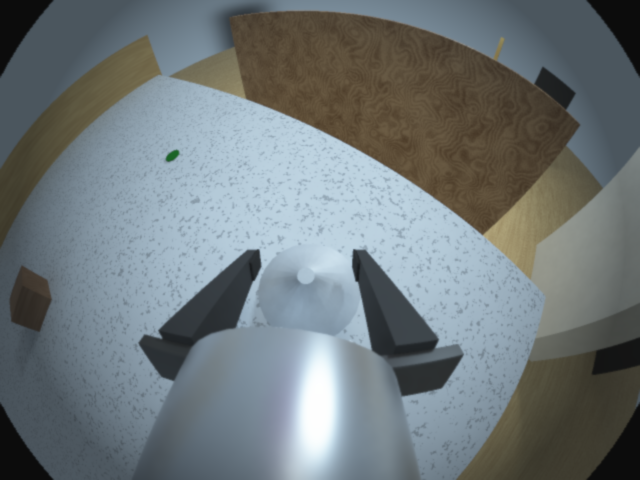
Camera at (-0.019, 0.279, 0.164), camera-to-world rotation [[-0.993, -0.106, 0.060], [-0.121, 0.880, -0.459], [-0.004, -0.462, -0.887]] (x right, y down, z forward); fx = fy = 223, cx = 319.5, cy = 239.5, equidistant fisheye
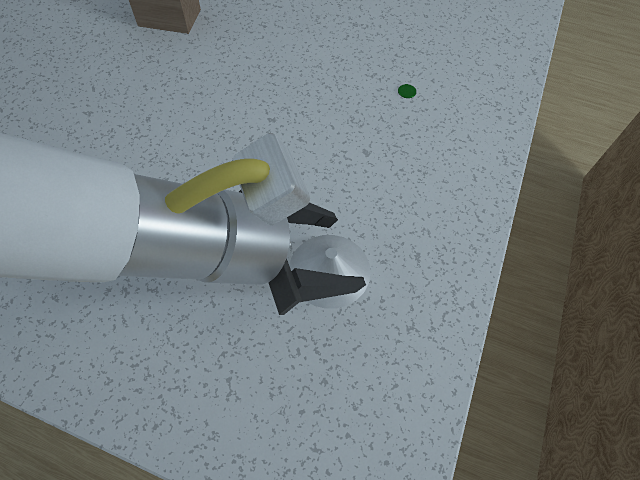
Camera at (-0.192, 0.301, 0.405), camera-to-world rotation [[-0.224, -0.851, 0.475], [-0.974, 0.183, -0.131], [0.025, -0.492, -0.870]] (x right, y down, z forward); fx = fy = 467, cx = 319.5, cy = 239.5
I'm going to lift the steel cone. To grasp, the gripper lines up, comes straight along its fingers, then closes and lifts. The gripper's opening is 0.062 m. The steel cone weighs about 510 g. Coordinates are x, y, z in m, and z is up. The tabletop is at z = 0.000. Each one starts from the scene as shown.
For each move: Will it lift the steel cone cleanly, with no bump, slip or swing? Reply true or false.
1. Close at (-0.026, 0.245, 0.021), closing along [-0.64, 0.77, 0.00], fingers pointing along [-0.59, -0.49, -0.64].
false
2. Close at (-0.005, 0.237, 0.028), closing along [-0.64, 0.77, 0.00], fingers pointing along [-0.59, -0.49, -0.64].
false
